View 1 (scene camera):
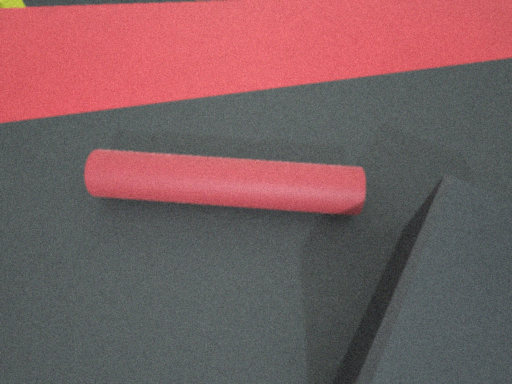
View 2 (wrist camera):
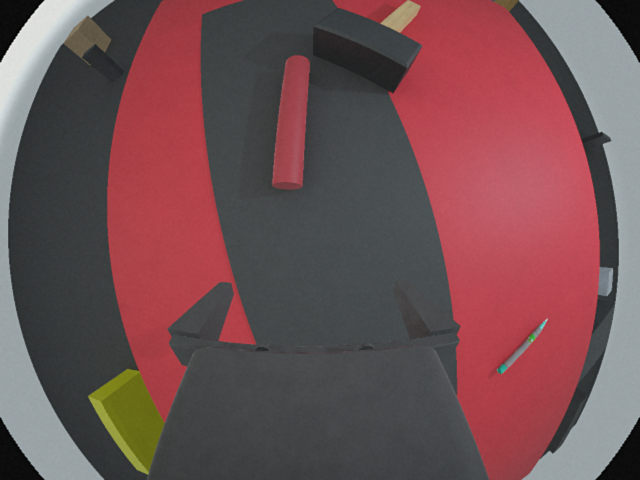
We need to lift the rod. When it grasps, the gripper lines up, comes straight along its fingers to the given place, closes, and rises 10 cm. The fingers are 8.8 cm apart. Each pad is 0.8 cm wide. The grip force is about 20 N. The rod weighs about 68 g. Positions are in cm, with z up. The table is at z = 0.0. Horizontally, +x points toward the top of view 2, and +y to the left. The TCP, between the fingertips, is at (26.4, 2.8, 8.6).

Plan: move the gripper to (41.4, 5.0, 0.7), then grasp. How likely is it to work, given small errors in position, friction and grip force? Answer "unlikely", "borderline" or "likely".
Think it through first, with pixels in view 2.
Open fingertips: (247, 115) and (336, 112)
Their height above the table: 0.7 cm
Way in: clear.
The fingers overlap it by 2.2 cm from their tips.
Width at the pads: 2.5 cm
Once gripped, the pads press on it head-on.
Weight: about 68 g
Center of mass: (292, 114)
The pads can hold that.
Answer: likely
